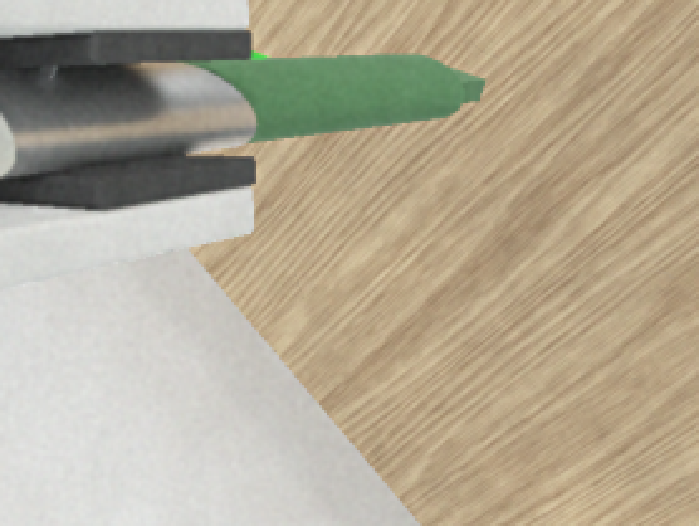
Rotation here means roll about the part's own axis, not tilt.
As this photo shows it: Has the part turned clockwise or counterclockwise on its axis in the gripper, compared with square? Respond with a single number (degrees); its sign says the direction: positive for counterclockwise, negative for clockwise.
-20
